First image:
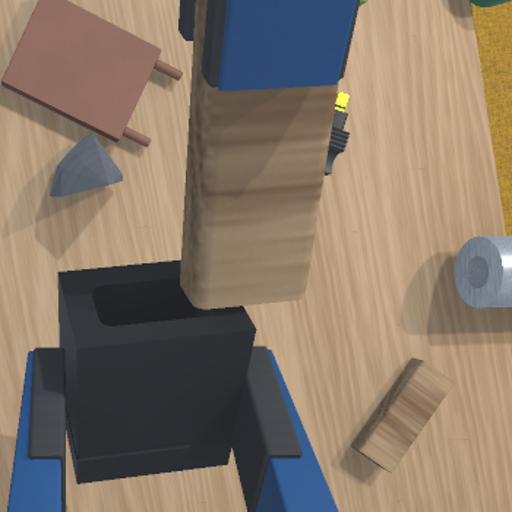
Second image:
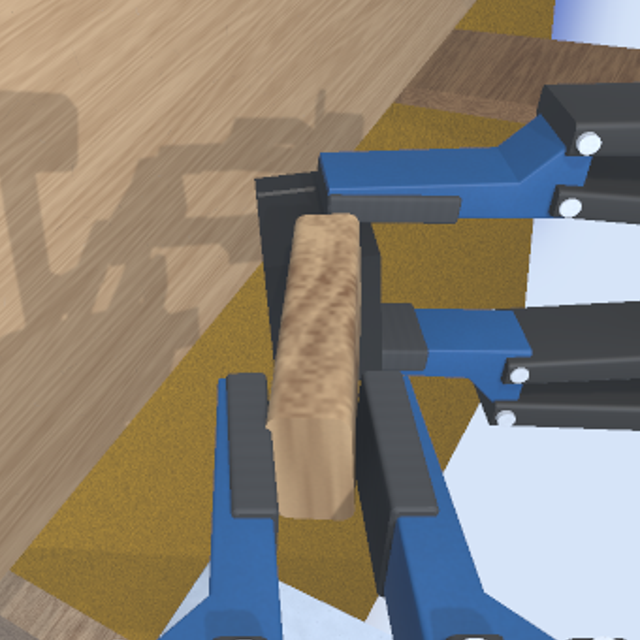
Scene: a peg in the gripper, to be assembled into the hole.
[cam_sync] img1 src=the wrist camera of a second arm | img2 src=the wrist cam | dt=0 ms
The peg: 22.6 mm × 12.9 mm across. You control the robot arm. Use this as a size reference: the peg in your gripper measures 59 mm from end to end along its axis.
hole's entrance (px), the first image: (151, 298)
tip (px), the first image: (241, 289)
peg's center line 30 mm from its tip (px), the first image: (256, 140)
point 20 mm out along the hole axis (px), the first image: (158, 212)
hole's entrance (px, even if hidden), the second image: (325, 325)
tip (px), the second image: (328, 260)
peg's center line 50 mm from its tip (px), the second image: (314, 429)
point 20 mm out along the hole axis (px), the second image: (336, 385)
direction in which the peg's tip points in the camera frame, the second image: [0.17, -0.59, 0.79]
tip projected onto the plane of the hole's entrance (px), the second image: (328, 257)
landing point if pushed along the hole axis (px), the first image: (240, 294)
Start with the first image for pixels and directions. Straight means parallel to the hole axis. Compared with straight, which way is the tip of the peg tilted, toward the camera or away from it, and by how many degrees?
Toward the camera, 9°
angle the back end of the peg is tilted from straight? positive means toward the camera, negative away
-9°
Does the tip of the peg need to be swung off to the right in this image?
No.
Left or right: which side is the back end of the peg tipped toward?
Left
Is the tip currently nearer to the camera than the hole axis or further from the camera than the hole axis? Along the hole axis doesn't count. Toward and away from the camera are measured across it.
further
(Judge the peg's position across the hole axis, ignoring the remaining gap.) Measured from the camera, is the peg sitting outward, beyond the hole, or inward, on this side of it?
Outward
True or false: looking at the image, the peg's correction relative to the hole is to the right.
False
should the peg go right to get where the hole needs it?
no
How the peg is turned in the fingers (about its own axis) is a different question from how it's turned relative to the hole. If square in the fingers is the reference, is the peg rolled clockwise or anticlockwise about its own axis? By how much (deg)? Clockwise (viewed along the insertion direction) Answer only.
anticlockwise, 6°
